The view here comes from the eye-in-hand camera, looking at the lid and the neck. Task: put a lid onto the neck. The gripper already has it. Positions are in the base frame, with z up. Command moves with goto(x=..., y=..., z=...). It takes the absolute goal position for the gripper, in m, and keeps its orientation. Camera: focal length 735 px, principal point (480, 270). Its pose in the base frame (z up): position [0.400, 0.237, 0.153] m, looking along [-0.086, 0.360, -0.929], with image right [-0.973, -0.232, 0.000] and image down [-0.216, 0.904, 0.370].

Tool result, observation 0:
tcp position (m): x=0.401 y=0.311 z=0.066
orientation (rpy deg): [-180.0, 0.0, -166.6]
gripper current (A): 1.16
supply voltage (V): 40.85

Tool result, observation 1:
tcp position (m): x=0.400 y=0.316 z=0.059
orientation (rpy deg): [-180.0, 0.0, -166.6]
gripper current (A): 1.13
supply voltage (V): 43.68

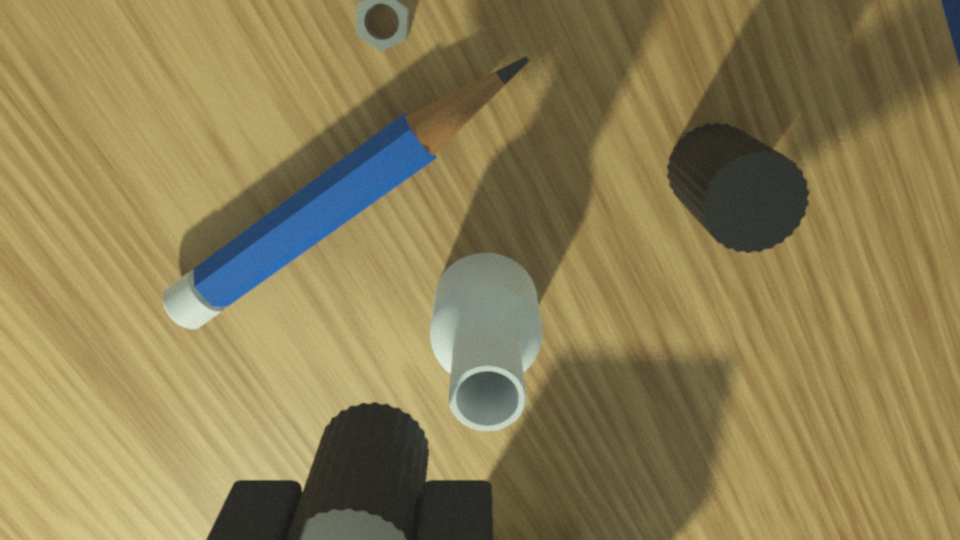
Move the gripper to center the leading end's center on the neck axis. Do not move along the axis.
goto(x=0.383, y=0.304, z=0.059)
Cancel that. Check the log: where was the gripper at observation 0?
x=0.401 y=0.311 z=0.066
